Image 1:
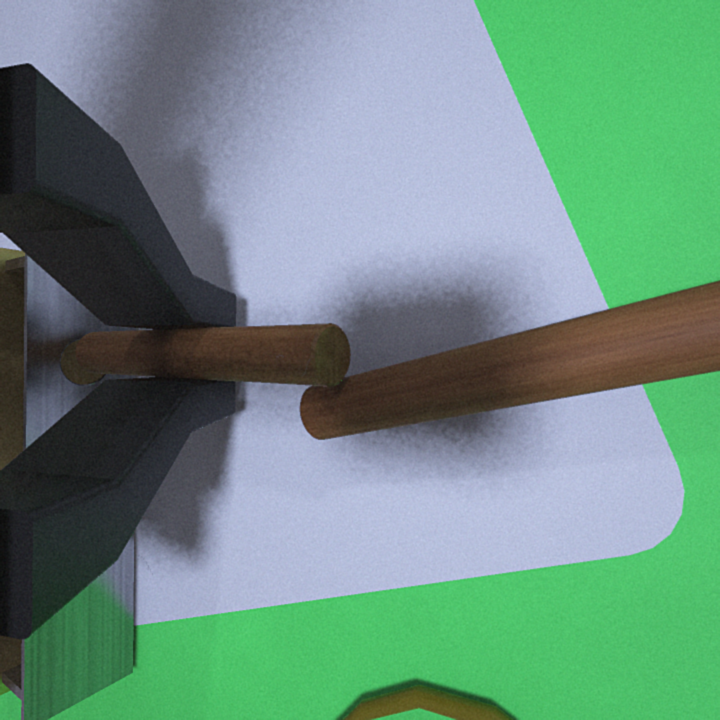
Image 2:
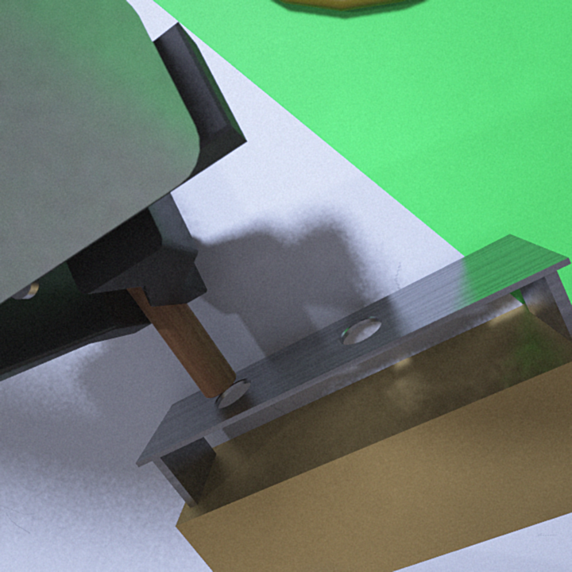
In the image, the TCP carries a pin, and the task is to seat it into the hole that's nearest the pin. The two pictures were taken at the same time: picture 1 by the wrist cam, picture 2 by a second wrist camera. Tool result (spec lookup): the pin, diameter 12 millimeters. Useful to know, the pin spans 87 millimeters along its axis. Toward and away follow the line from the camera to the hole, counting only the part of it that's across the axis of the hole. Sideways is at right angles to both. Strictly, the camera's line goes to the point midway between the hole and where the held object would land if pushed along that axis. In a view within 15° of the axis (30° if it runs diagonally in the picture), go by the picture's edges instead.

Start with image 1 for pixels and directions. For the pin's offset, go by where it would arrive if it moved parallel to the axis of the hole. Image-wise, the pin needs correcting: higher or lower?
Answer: Lower
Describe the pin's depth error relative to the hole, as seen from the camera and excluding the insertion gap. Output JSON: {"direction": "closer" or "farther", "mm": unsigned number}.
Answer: {"direction": "farther", "mm": 1.4}
